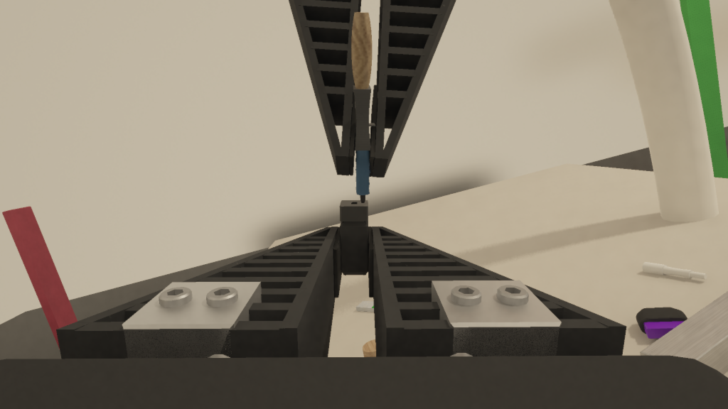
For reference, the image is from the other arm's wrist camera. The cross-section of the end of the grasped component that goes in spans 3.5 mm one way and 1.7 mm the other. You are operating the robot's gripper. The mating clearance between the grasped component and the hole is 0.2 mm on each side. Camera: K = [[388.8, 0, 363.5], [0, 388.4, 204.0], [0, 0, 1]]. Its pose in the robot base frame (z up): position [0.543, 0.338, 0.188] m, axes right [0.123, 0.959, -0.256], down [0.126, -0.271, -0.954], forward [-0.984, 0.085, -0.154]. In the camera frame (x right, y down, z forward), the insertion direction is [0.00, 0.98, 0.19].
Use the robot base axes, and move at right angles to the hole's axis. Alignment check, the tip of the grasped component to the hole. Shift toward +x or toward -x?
-x
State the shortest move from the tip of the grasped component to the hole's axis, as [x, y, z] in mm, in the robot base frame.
[-3.8, -2.6, 0.9]
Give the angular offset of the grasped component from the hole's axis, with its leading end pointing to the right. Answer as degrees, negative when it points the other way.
0
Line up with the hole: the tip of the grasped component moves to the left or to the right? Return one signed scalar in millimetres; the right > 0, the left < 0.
-3.1
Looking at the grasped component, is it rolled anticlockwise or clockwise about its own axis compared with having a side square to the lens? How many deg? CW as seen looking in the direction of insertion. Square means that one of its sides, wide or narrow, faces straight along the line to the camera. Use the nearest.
Hard to tell from this view: probably between 3° clockwise and 46° anticlockwise. A closer look or another angle would help.
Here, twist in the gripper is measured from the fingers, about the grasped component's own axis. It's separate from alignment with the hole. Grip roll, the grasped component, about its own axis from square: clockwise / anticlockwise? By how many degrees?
Unclear from this view: somewhere between 24° clockwise and 24° anticlockwise. I'd look again from closer, or from another side.
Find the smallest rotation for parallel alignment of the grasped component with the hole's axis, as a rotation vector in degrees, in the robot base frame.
[-2, -15, 4]
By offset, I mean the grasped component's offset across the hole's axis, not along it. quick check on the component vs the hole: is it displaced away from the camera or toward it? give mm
toward the camera, 3.5 mm
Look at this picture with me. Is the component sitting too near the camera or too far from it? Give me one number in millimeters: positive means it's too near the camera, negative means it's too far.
+3.5 mm
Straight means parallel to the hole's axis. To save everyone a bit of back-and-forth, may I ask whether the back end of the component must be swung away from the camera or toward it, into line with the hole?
Away
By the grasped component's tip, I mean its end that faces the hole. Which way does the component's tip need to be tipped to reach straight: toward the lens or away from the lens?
Toward the lens, by 16°.
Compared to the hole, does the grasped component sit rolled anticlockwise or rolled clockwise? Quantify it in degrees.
Hard to tell from this view: somewhere between 33° clockwise and 16° anticlockwise. I'd look again from closer, or from another side.
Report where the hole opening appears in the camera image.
x=354, y=203
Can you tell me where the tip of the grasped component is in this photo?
x=362, y=201
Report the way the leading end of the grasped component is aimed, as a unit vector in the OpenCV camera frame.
[0.00, 0.89, 0.46]
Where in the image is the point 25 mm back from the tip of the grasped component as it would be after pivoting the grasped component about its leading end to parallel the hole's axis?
x=362, y=132
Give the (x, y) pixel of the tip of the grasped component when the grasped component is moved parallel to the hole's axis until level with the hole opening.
x=362, y=204
